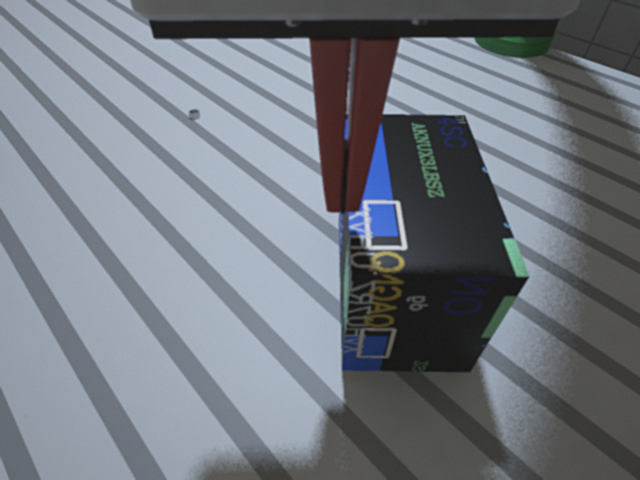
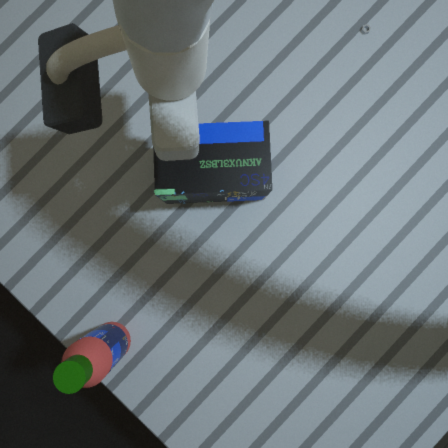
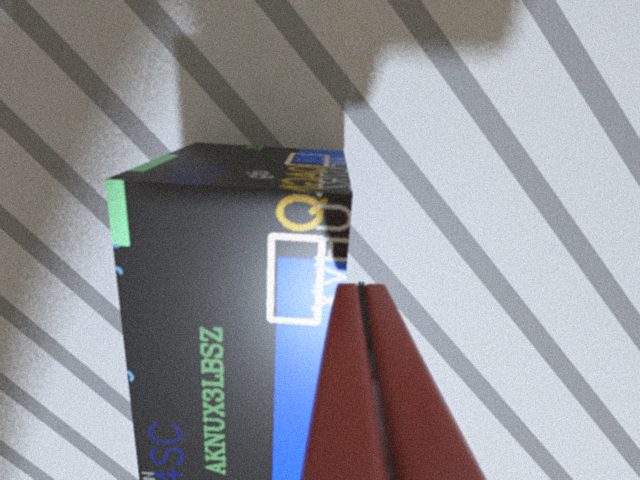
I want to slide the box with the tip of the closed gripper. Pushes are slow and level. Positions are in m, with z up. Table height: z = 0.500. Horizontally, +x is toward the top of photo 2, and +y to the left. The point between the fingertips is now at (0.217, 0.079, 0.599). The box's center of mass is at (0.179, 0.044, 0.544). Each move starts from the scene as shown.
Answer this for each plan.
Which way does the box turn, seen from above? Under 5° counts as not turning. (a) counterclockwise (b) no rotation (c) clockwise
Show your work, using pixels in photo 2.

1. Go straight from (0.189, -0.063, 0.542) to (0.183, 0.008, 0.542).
Center of mass: (213, 166)
Path: (308, 158) to (245, 163)
Looking along the push, its line passes 0.001 m right of the center of mass.
That leaves almost no lever to turn it.
Answer: b

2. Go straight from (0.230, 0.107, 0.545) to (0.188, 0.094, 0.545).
Center of mass: (213, 166)
Path: (156, 121) to (168, 157)
Looking along the push, its line passes 0.044 m right of the center of mass.
Pushing on the right turns it counterclockwise.
Answer: a

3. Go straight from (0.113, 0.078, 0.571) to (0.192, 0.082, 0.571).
Center of mass: (213, 166)
Path: (179, 224) to (176, 148)
Looking along the push, its line passes 0.037 m left of the center of mass.
Pushing on the left turns it clockwise.
Answer: c
